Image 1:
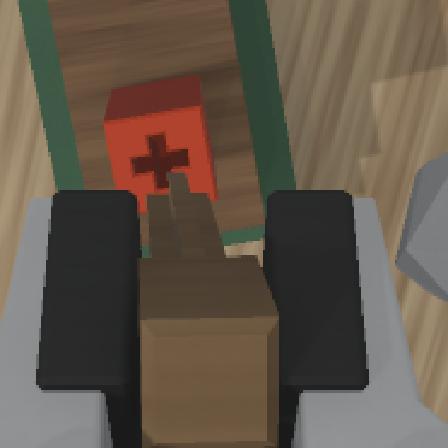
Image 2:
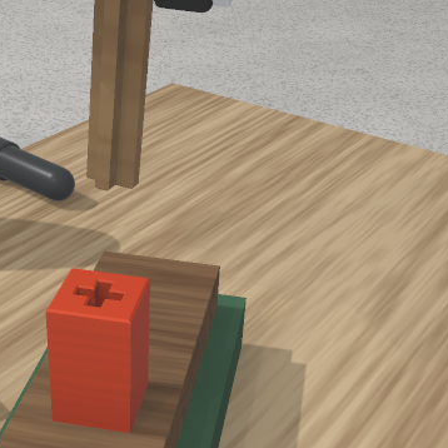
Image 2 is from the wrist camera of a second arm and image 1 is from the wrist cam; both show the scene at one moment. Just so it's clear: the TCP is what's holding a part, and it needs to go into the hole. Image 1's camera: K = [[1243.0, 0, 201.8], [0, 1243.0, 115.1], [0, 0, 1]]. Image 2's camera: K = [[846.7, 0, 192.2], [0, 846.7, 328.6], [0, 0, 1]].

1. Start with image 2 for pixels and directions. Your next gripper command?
Tilt the part's rear end 4° left, pivoting on its tip. Turn it 10° counterclockwise, as seen from its rear end. Move the part 2 mm left and 1 mm farther from the camera. Then slide it straight in.

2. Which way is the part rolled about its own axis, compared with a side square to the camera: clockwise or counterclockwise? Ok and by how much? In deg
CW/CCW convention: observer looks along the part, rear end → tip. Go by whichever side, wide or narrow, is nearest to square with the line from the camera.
Clockwise, 23°
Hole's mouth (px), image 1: (161, 162)
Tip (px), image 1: (176, 201)
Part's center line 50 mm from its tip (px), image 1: (204, 352)
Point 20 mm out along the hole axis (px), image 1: (158, 205)
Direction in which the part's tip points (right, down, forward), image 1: [-0.06, -0.17, 0.98]
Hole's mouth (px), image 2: (99, 292)
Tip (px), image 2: (112, 181)
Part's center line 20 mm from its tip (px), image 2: (121, 40)
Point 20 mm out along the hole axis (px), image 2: (97, 175)
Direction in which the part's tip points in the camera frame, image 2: [-0.11, 0.84, 0.53]
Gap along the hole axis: 19 mm
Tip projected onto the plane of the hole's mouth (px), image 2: (113, 294)
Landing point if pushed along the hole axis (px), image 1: (177, 159)
